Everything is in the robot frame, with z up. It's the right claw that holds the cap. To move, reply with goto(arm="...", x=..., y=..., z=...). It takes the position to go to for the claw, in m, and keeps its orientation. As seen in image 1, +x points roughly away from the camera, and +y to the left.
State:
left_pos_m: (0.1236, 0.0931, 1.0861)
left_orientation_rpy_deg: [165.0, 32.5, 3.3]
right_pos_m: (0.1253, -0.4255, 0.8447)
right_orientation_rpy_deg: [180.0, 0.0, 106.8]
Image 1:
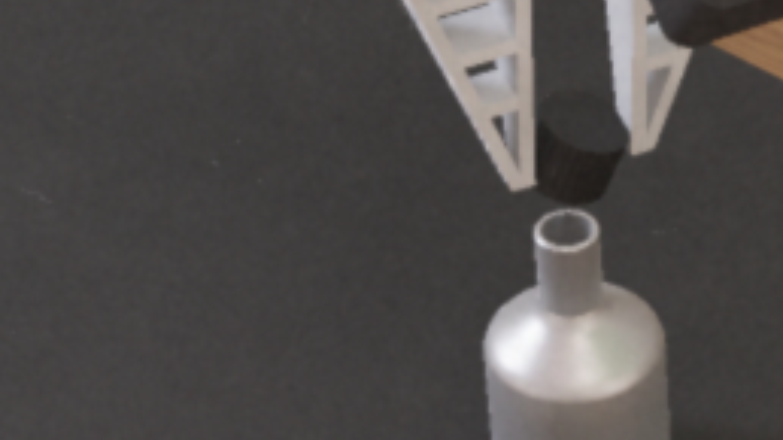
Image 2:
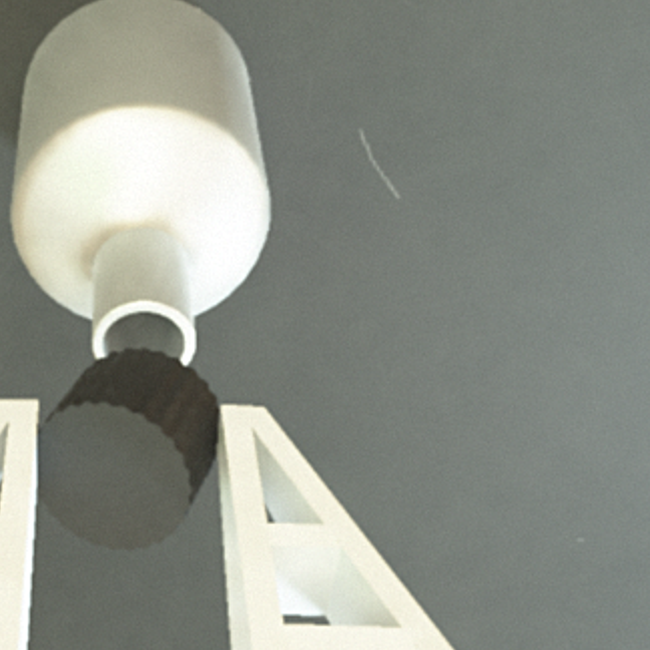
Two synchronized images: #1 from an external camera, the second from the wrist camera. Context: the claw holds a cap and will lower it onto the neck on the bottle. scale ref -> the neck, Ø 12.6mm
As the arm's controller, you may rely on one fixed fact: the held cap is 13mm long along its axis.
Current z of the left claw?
1.0861
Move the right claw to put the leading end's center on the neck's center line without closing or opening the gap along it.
goto(arm="right", x=0.1254, y=-0.4256, z=0.8447)
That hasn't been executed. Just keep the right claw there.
goto(arm="right", x=0.1253, y=-0.4255, z=0.8447)
